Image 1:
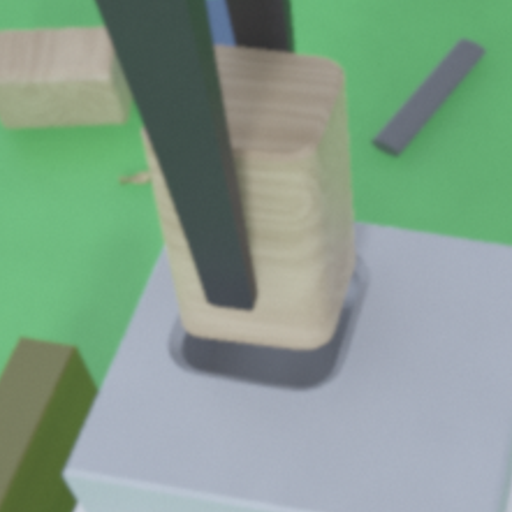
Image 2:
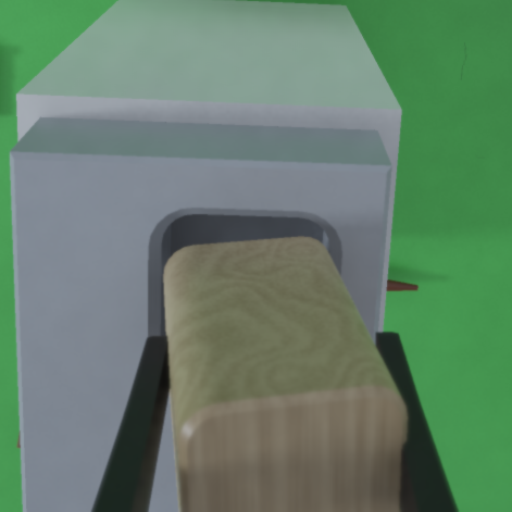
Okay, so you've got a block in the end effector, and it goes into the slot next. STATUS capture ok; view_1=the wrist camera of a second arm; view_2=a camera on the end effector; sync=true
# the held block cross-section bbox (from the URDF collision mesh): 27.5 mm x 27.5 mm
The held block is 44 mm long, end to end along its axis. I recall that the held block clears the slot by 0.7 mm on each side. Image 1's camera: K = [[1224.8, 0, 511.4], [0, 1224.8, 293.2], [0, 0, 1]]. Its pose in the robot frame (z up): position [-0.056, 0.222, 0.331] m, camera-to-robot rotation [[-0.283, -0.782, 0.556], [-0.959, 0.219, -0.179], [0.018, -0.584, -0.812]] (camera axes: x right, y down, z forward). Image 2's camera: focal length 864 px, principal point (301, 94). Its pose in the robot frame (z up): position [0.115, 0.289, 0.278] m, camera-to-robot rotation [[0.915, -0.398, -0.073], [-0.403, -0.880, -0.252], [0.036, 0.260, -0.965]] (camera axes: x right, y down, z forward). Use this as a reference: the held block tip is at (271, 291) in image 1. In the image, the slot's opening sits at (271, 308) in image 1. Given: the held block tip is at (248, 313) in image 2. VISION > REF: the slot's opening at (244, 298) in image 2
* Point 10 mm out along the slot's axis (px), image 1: (263, 276)
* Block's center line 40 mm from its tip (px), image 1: (248, 116)
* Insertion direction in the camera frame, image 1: [-0.02, 0.58, 0.81]
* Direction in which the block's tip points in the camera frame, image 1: [-0.05, 0.70, 0.71]
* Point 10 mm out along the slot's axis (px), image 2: (242, 328)
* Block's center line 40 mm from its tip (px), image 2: (291, 476)
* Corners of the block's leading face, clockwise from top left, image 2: (168, 249), (323, 237), (322, 372), (174, 388)
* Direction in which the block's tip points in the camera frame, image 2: [-0.19, -0.26, 0.95]
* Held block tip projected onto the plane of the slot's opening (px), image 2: (248, 300)
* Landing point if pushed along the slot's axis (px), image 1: (274, 305)
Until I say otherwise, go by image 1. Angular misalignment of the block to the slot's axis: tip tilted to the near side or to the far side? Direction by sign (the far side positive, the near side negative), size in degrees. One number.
-8
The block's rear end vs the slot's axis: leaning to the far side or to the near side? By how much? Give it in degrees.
Far side, 8°
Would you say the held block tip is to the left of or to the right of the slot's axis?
Right
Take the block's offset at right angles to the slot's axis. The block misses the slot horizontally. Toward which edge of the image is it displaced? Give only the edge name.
right
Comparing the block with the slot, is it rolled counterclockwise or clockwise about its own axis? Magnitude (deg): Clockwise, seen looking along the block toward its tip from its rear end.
Counterclockwise, 3°
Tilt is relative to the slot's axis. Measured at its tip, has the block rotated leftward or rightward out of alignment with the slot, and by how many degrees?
Leftward, 4°
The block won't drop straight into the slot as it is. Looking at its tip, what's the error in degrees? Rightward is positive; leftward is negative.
-4°
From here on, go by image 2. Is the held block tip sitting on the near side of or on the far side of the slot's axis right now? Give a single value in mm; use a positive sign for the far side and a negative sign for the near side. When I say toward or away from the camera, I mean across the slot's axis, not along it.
0
